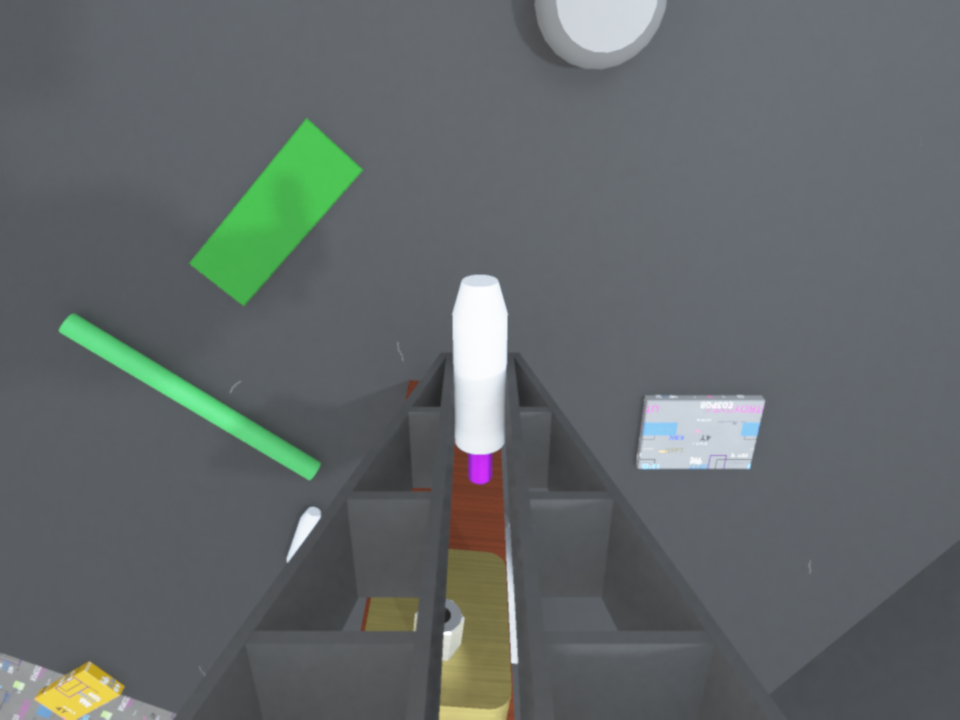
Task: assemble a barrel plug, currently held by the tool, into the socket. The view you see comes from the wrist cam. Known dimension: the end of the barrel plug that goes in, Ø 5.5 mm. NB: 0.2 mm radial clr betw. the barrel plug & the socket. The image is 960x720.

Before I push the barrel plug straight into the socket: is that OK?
No. Swing the barrel plug's tail end 6 deg to the right, pivoting on its tip. Shift the barrel plug 5.6 mm to the left and 2.7 mm nearer to the camera. Then guide it straight in.
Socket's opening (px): (439, 614)
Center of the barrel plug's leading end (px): (480, 478)
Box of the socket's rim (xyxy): [428, 605, 451, 624]
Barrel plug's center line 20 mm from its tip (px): (480, 405)
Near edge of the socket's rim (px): (438, 624)
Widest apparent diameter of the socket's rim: 23 px
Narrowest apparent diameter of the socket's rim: 18 px
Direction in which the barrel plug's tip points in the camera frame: [0.00, 0.89, 0.46]
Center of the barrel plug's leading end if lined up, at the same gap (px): (455, 483)
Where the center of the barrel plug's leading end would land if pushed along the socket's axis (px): (462, 609)
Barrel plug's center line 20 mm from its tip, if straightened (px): (489, 406)
